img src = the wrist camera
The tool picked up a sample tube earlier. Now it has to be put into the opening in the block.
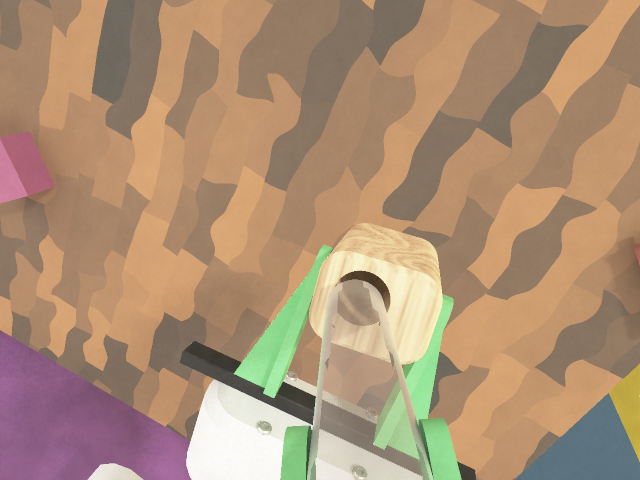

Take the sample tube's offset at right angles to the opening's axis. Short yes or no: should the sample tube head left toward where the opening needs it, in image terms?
No

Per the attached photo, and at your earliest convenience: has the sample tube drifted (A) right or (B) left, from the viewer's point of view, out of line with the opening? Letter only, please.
B

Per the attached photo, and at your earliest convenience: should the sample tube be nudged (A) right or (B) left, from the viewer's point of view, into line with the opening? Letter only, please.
A

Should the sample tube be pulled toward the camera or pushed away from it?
pulled

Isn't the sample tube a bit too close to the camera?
No

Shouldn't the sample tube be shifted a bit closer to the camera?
Yes

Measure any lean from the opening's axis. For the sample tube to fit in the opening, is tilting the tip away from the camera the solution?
No

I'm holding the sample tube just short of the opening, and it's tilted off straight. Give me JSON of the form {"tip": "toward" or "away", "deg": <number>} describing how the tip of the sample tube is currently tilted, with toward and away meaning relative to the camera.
{"tip": "away", "deg": 5}

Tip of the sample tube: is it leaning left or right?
Left.
